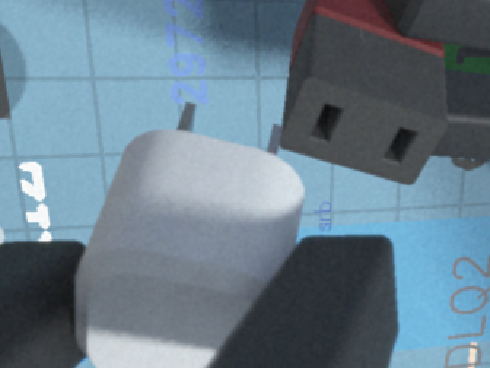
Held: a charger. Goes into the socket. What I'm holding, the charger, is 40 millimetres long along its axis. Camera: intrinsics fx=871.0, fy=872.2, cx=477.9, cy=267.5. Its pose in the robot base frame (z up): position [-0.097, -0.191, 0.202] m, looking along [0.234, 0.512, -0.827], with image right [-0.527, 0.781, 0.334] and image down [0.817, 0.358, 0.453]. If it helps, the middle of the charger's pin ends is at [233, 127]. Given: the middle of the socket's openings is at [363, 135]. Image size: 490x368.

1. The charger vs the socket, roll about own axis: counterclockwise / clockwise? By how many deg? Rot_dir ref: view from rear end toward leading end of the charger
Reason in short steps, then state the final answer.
Across its leading end, its midline runs from [184, 115] to [280, 139]
Matched to the socket, that would run from [185, 112] to [278, 143]
So it's rolled about 6° counterclockwise
Answer: Counterclockwise, 6 deg
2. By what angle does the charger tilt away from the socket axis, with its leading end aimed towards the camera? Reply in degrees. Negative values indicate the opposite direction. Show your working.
If it were straight, the charger would be seen about 43° from end-on
It's seen about 42° from end-on
Its rear end leans 43 - 42 = 1° closer to the camera, so its leading end points farther from the camera
Answer: -1
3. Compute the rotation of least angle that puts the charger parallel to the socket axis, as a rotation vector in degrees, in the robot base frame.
[-3, 0, 2]
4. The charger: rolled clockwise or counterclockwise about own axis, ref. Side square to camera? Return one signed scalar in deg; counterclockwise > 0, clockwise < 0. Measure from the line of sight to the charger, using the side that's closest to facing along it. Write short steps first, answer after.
Across its leading end, its midline runs from [184, 115] to [280, 139]
Square to the camera, that would run from [185, 113] to [279, 141]
So it's rolled about 4° counterclockwise
Answer: 4
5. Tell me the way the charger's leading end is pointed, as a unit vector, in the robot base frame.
[-0.46, 0.06, -0.89]
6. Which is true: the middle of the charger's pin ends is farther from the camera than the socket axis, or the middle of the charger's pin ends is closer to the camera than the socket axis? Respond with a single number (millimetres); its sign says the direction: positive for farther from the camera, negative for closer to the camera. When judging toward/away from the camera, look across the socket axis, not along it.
-3.5
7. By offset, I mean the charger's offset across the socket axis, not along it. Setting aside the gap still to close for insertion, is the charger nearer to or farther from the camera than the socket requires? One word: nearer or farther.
nearer
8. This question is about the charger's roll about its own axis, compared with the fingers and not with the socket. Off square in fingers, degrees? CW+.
+21°
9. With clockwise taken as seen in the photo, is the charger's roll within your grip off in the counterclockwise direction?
No
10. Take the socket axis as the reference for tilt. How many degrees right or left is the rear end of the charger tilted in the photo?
3° left.
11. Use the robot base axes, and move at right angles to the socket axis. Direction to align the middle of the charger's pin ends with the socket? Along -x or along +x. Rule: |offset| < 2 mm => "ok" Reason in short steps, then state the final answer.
Move right ≈ 20.0 mm, along [-0.38, 0.91, 0.19]
Move farther from the camera ≈ 3.5 mm, along [0.81, 0.43, -0.41]
x: 20.0 × -0.38 + 3.5 × 0.81 = -4.8 mm
Answer: -x
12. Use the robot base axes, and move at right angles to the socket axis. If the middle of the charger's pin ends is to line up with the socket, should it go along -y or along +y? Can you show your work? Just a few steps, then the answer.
Move right ≈ 20.0 mm, along [-0.38, 0.91, 0.19]
Move farther from the camera ≈ 3.5 mm, along [0.81, 0.43, -0.41]
y: 20.0 × 0.91 + 3.5 × 0.43 = 19.7 mm
Answer: +y
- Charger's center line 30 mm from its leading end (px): [191, 279]
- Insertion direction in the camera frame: [-0.06, -0.78, 0.63]
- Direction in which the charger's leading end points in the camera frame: [-0.01, -0.76, 0.65]
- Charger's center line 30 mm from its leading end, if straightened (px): [205, 284]
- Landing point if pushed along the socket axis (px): [237, 101]
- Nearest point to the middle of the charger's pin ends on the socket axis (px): [362, 161]
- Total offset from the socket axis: 20.3 mm
